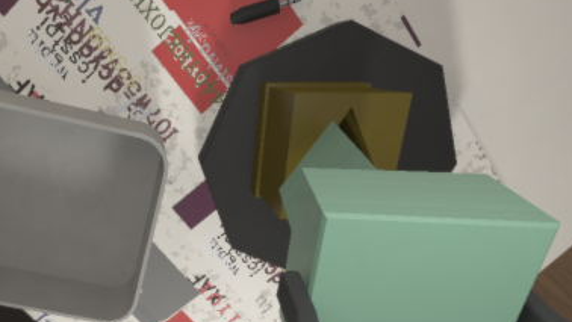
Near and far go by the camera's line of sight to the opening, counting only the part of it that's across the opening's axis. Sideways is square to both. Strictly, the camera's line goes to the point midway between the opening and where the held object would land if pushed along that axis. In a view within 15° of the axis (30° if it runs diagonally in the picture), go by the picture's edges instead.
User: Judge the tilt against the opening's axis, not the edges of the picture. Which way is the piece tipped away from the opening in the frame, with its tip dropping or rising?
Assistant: rising
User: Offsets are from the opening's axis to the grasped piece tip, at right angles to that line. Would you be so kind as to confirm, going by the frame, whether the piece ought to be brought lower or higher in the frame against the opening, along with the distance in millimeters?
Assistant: Higher, 7.8 mm
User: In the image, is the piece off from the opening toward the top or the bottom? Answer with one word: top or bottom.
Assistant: bottom
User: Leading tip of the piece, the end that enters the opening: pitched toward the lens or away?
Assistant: Away
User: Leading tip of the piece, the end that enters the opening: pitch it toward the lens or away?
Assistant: Toward the lens
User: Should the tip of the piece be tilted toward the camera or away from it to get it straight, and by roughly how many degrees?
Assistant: Toward the camera, 5°
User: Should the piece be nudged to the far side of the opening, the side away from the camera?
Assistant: Yes
